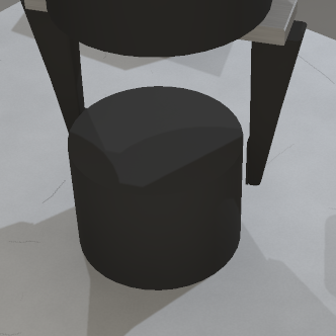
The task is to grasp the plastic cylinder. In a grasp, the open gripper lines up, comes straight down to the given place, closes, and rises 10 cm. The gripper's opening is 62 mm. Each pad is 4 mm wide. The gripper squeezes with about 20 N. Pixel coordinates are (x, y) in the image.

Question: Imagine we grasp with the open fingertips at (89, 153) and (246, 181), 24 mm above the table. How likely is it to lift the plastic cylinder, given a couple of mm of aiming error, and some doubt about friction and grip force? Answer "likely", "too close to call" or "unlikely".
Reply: too close to call
